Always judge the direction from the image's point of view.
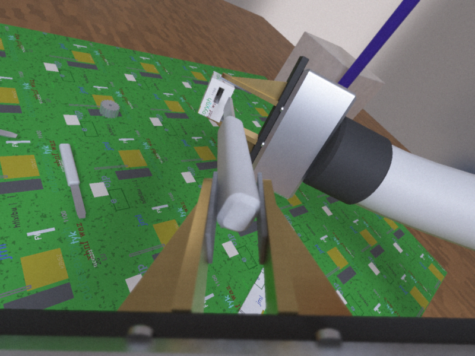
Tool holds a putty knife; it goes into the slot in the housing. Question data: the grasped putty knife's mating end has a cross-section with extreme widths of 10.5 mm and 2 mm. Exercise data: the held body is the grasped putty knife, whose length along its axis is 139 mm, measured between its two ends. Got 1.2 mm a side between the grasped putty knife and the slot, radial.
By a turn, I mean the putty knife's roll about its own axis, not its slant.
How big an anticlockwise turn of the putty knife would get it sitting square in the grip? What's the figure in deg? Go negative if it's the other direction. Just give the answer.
25.9
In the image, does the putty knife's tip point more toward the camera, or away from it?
Away
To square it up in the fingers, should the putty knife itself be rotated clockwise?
No
